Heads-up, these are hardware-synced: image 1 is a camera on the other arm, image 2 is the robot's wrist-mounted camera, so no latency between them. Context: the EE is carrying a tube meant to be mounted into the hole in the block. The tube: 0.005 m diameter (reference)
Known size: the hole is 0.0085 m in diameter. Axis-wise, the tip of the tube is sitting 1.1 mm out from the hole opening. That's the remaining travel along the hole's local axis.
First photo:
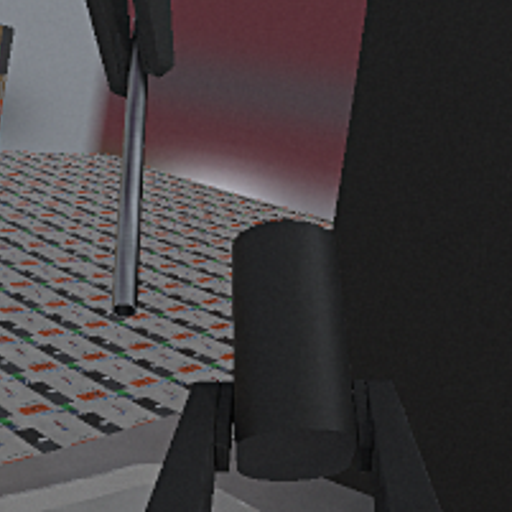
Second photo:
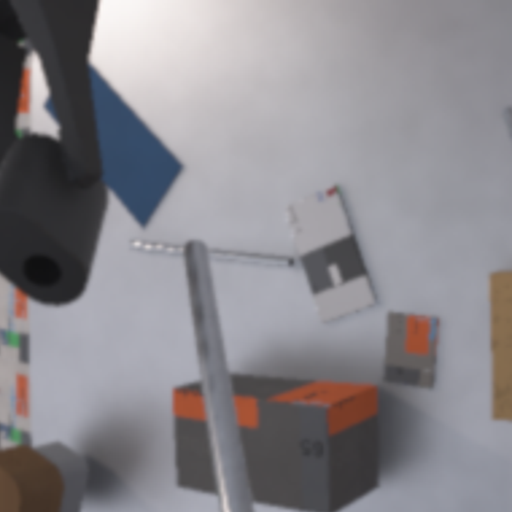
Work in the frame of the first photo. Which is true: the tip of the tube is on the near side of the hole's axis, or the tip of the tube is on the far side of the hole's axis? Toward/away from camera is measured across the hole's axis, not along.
Far side
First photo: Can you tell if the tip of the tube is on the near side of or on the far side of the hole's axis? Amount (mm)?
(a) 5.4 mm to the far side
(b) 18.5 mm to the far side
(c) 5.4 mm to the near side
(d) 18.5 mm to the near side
b
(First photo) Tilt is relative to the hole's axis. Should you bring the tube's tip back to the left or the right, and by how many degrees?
The left, 2°
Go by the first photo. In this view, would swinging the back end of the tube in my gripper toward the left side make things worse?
Yes
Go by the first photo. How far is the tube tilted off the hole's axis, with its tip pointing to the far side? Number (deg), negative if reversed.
-9
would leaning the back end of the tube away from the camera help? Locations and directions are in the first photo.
no
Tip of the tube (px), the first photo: [124, 310]
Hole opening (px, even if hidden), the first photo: [282, 273]
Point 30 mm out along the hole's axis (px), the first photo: [275, 138]
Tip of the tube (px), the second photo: [195, 249]
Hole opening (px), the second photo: [41, 271]
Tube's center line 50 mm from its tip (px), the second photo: [225, 440]
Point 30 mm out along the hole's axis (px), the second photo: [11, 363]
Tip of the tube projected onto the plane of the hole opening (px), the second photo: [195, 246]
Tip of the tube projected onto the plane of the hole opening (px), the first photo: [124, 315]
